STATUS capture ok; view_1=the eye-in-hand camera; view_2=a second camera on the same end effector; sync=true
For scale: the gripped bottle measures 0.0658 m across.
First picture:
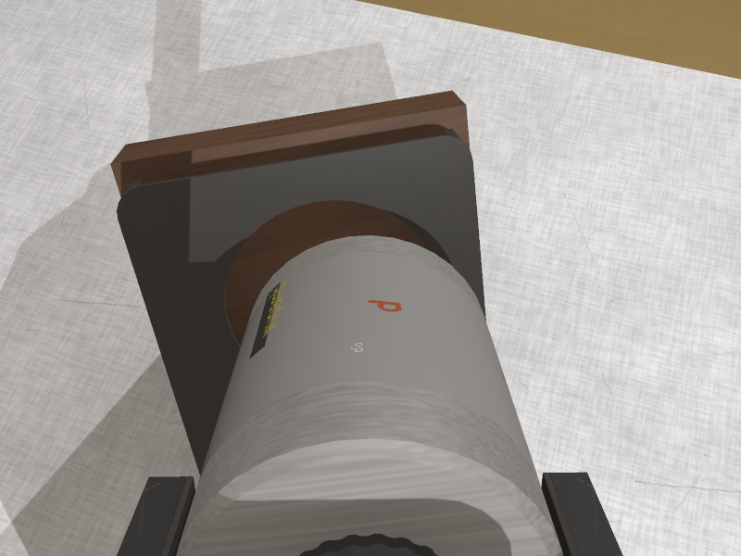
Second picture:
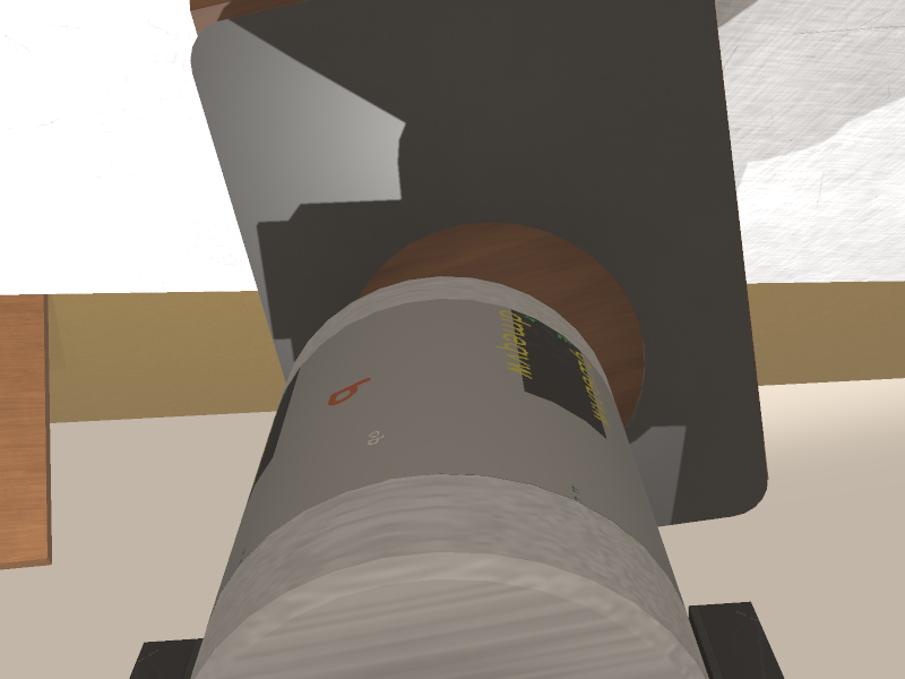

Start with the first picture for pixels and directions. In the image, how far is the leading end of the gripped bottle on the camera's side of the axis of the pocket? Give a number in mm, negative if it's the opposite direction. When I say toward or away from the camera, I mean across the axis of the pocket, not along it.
0.0
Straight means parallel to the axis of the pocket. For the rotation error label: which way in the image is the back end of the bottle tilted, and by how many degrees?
Left, 5°
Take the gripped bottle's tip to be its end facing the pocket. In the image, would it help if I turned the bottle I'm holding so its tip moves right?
No
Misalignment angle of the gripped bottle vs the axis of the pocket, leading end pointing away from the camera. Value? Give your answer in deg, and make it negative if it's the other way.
2
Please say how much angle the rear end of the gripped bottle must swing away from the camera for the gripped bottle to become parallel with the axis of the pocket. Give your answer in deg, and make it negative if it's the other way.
2
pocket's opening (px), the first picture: (334, 302)
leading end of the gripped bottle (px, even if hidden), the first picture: (367, 344)
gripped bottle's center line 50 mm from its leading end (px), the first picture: (368, 459)
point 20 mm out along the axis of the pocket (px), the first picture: (337, 335)
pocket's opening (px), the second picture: (492, 368)
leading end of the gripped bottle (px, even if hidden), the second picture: (447, 429)
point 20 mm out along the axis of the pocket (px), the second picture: (488, 408)
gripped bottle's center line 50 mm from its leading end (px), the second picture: (448, 586)
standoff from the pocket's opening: 27.0 mm
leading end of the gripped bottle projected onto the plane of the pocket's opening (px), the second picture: (457, 373)
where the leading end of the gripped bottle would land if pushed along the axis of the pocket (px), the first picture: (359, 299)
